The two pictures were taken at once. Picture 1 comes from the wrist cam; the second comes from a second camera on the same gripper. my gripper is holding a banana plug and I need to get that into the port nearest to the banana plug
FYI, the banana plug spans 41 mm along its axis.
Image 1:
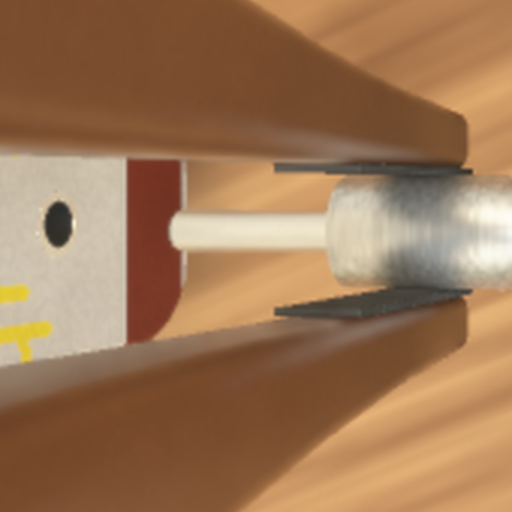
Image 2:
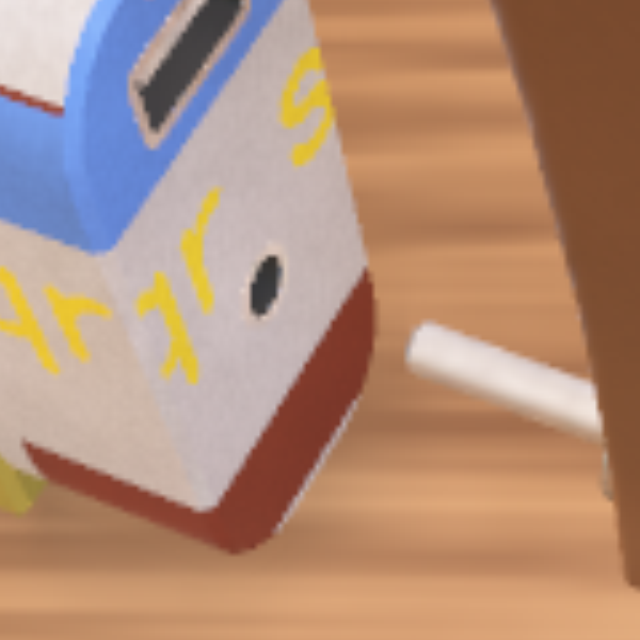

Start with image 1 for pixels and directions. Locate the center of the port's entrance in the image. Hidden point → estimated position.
(58, 224)
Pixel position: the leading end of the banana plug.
(176, 230)
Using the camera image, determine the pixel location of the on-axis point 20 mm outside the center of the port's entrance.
(242, 225)
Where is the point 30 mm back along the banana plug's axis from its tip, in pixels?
(469, 232)
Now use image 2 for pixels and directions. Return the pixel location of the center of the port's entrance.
(265, 286)
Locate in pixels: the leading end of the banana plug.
(413, 344)
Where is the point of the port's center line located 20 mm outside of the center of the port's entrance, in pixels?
(499, 372)
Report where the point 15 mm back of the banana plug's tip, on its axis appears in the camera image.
(595, 413)
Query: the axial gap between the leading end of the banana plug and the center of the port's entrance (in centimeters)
1.3 cm
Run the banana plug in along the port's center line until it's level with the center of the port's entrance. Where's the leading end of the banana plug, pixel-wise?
(261, 288)
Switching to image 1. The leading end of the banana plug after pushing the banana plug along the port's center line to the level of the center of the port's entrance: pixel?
(56, 229)
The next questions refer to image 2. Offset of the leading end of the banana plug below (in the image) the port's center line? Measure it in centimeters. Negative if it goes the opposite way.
0.0
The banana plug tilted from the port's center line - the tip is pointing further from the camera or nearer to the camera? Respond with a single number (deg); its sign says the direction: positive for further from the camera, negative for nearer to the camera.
-1
